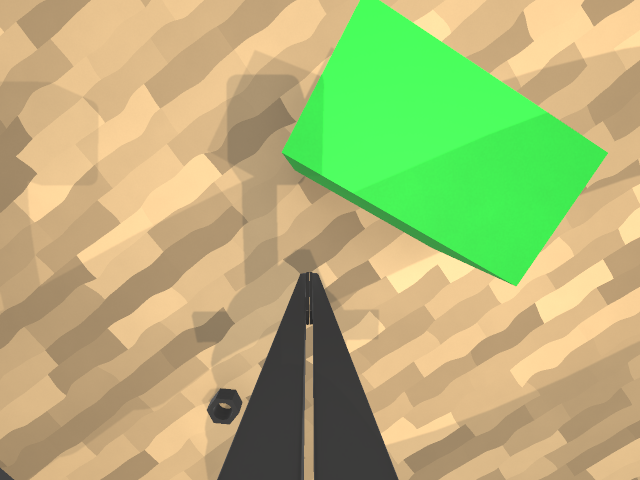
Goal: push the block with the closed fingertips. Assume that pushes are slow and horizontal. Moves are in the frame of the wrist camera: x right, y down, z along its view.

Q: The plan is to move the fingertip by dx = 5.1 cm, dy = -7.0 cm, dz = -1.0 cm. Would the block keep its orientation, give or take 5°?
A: No.
